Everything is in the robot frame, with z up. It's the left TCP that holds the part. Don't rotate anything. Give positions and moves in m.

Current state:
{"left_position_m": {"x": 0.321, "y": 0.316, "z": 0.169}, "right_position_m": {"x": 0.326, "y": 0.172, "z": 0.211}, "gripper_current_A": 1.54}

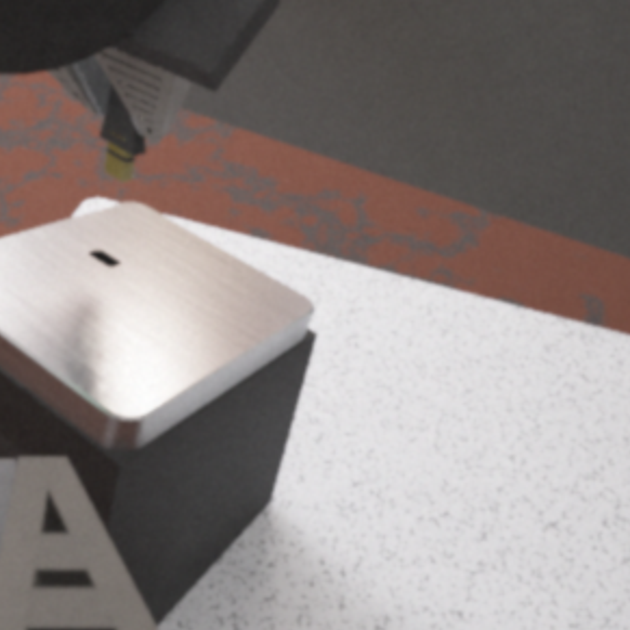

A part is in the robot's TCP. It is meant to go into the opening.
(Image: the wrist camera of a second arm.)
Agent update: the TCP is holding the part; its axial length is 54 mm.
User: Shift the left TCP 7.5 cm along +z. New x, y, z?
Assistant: {"x": 0.321, "y": 0.316, "z": 0.244}
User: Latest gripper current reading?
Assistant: 1.54 A
